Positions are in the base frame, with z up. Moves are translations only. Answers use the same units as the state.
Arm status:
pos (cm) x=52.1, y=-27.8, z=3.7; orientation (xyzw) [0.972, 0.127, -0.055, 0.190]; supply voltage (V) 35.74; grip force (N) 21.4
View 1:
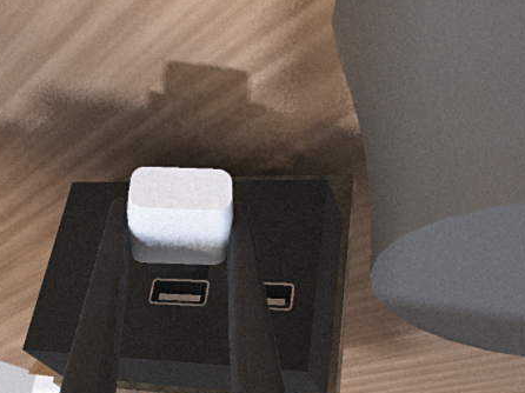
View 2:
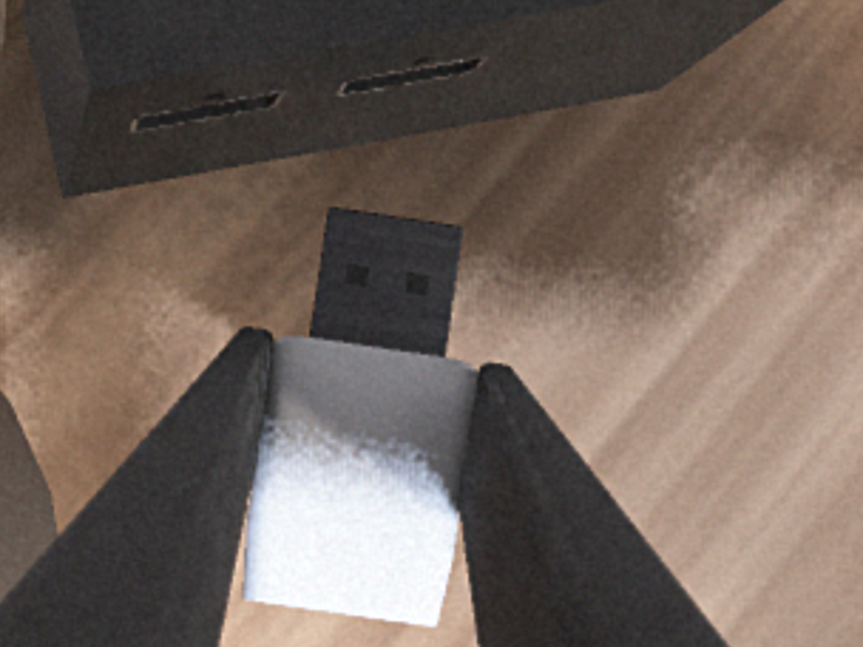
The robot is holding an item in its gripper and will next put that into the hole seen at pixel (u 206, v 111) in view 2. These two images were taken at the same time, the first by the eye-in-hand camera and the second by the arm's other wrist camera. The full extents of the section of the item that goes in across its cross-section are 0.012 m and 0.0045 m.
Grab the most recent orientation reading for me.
[0.972, 0.127, -0.055, 0.190]
